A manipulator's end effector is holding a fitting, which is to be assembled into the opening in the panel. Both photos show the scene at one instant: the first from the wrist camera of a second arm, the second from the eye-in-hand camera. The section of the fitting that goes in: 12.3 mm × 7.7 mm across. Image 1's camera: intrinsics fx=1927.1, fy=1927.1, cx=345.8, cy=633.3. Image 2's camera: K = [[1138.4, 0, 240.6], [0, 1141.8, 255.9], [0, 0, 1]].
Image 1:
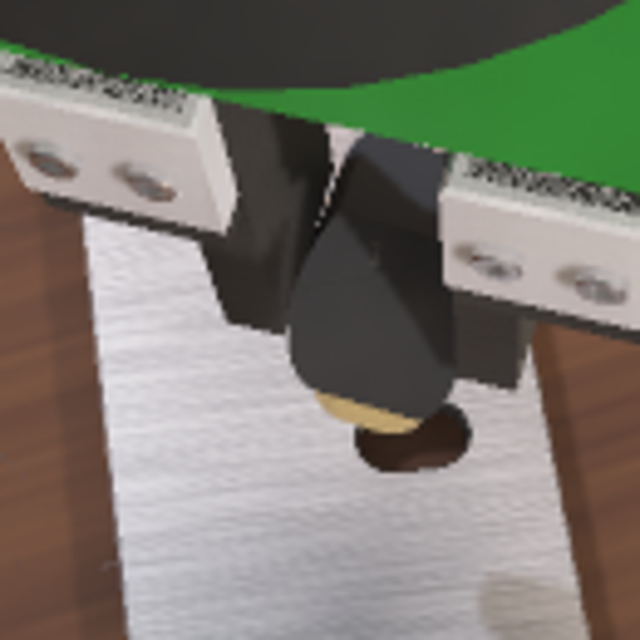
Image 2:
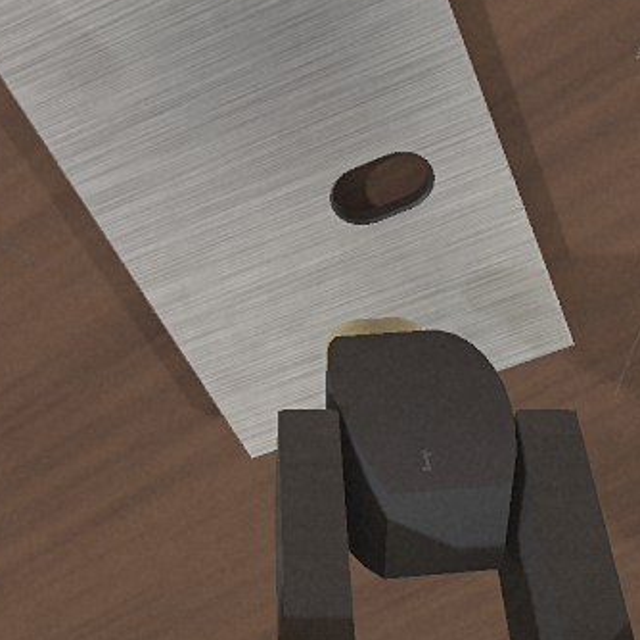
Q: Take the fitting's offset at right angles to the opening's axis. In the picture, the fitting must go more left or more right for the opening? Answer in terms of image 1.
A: More right

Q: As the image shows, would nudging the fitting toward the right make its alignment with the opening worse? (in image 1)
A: No

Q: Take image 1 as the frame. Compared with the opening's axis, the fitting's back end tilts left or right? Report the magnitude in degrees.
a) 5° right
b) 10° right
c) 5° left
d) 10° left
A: a

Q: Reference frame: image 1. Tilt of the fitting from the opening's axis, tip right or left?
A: Left

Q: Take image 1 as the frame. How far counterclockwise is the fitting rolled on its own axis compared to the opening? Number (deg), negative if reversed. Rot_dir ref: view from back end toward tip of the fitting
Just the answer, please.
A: -24

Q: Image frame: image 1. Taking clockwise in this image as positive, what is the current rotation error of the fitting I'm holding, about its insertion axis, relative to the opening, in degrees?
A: +24°

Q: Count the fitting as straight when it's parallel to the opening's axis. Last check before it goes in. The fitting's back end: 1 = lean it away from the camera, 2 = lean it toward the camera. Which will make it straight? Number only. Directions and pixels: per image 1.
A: 2

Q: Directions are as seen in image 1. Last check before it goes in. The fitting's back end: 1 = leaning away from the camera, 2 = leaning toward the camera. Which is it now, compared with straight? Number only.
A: 1

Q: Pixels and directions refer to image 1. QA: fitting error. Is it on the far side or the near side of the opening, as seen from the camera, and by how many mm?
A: Near side, 7.0 mm

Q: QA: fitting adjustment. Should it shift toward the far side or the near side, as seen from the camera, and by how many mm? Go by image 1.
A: Far side, 7.0 mm

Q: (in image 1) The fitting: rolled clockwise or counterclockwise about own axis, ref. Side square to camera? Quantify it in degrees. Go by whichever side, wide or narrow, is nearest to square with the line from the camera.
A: Clockwise, 6°
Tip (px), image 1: [370, 399]
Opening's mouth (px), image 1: [412, 435]
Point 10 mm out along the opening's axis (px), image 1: [417, 395]
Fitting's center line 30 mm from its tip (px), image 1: [409, 210]
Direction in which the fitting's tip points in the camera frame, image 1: [-0.11, 0.48, 0.87]
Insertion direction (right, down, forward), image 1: [-0.02, 0.35, 0.93]
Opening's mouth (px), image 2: [382, 189]
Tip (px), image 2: [374, 344]
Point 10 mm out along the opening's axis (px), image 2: [394, 233]
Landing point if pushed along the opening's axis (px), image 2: [351, 238]
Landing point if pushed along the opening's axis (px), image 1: [365, 485]
